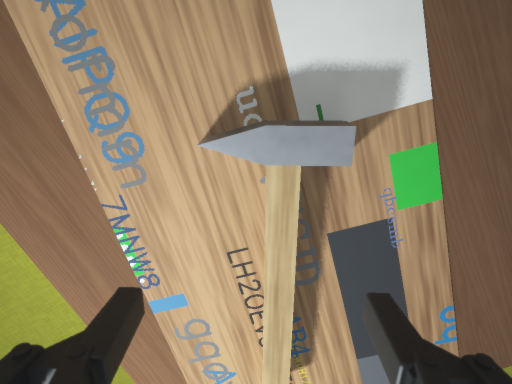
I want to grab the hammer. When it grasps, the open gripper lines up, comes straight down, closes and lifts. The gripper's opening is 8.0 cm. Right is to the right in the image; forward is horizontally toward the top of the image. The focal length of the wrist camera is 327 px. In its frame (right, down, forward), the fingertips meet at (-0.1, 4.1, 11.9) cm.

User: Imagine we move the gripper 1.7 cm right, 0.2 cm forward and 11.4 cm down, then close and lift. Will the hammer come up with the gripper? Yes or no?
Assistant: Yes

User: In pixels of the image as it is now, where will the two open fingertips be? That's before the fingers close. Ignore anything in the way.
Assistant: (223, 191) and (338, 194)
